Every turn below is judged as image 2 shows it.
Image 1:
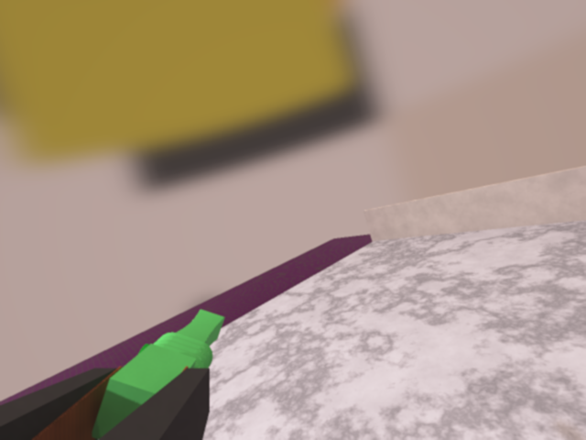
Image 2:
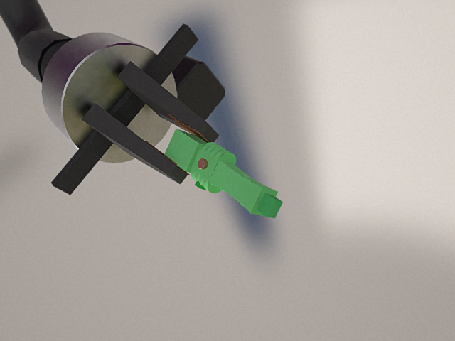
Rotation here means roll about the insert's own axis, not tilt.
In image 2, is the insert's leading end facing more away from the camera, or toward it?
Toward
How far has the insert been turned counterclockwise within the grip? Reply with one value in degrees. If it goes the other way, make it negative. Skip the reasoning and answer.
18
